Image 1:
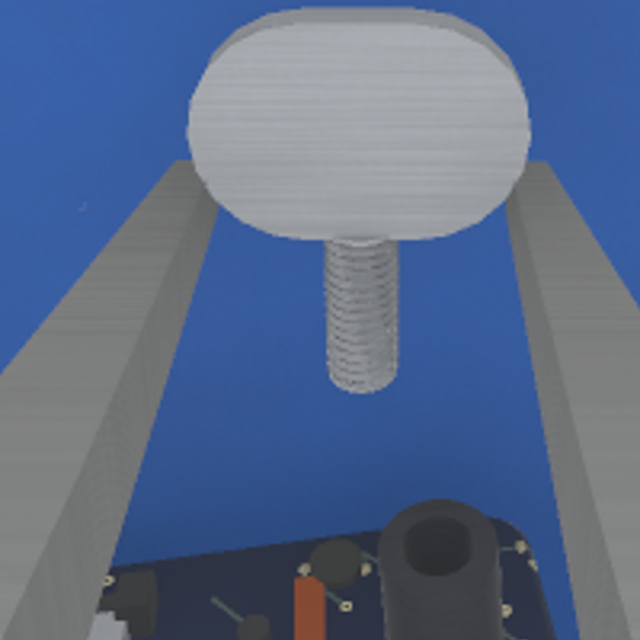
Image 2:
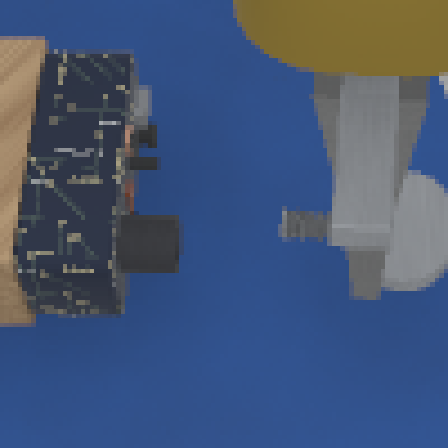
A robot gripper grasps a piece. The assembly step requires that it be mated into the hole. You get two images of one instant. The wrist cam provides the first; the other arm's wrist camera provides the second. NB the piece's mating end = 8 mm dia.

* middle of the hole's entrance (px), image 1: (438, 545)
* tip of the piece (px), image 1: (362, 370)
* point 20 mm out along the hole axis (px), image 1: (427, 405)
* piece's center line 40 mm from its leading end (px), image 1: (359, 32)
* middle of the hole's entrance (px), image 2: (178, 245)
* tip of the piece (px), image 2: (282, 223)
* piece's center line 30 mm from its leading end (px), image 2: (403, 229)
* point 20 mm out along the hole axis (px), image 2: (259, 246)
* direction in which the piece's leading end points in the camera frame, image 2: [-0.99, -0.05, 0.10]
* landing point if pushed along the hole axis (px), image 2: (180, 221)
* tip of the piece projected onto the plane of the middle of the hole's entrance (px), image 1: (381, 552)

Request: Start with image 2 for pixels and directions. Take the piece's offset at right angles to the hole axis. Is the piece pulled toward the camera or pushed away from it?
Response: pushed

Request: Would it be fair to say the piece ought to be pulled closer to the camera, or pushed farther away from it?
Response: pulled

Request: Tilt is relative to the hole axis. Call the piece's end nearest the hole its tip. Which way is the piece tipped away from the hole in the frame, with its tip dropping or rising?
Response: rising

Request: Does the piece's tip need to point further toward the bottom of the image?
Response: Yes

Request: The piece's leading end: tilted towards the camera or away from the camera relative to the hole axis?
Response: away

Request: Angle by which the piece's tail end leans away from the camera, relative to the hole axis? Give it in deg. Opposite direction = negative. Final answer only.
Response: -5.1
